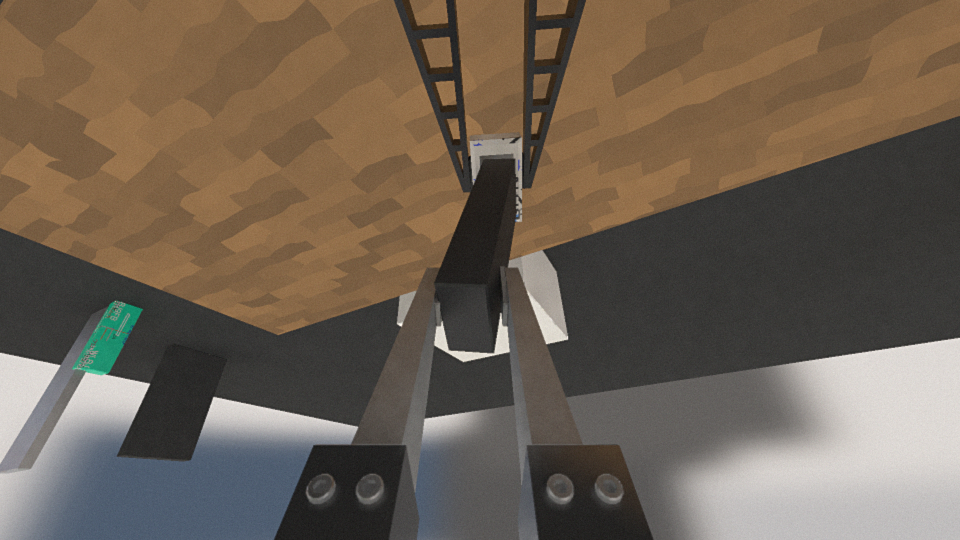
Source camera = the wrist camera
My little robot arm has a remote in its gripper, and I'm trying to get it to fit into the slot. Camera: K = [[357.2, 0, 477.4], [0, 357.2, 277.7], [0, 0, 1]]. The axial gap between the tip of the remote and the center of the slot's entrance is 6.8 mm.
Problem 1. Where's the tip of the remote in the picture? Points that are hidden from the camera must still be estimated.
(501, 186)
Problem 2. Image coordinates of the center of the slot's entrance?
(497, 185)
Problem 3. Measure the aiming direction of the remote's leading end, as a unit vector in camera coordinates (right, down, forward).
[0.16, -0.63, 0.76]
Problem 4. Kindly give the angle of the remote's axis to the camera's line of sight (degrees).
25 degrees
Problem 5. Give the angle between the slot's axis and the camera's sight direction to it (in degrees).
18 degrees
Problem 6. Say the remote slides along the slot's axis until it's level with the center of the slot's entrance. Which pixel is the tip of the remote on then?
(500, 183)
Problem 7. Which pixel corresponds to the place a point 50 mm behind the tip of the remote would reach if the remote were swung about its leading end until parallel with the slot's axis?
(507, 221)
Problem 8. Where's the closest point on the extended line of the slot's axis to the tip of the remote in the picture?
(497, 188)
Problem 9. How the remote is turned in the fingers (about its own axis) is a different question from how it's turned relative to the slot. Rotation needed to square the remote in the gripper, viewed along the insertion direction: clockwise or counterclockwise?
Clockwise
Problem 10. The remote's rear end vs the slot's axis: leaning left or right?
Left
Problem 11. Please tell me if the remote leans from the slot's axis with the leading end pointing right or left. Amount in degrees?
Right, 10 degrees
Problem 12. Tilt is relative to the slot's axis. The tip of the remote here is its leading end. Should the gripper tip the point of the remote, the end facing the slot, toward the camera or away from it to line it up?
Away from it
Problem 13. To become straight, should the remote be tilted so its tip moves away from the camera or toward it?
It should be tilted so its tip moves away from the camera.
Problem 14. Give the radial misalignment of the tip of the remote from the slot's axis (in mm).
2.1 mm
